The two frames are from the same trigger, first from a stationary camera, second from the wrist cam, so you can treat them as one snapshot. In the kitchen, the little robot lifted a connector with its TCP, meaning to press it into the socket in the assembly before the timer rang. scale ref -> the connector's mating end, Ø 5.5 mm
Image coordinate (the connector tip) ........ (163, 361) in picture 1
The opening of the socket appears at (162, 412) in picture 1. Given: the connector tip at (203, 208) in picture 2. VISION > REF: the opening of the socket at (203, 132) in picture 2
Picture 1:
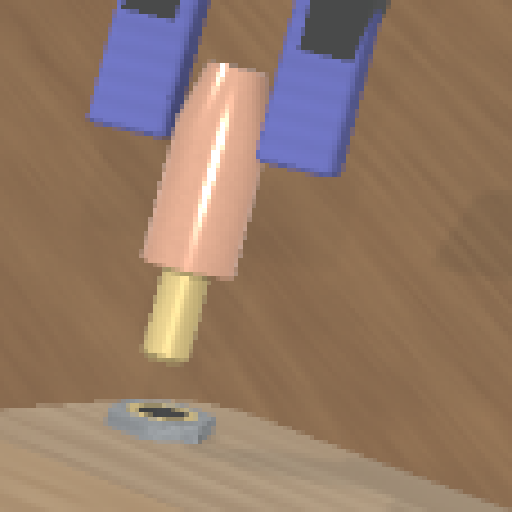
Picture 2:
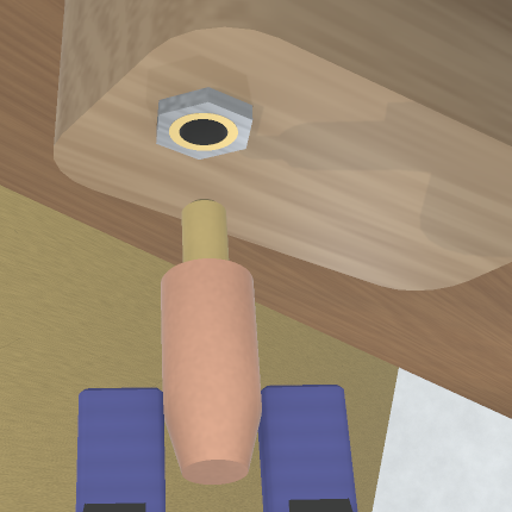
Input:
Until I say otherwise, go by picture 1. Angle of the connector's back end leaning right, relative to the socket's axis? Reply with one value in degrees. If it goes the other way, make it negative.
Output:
4
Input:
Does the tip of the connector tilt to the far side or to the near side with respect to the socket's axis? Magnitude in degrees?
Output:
7° to the near side
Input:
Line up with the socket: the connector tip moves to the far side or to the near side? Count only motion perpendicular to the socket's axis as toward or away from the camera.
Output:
Far side
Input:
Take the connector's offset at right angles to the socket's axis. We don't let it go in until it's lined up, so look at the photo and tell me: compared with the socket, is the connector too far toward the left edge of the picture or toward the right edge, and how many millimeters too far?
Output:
Toward the left edge, 0.9 mm
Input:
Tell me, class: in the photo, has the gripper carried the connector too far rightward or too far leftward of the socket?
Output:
It has carried it too far leftward.
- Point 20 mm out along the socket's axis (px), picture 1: (192, 244)
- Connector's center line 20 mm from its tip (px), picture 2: (209, 351)
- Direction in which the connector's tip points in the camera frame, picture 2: [-0.03, -0.86, 0.51]
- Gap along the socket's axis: 7.2 mm
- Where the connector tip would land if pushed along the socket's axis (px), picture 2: (204, 157)
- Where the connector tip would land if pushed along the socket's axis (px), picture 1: (152, 422)
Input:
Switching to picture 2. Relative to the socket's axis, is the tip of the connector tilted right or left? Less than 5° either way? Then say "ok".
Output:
ok
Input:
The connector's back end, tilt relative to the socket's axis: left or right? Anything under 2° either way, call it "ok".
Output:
Right
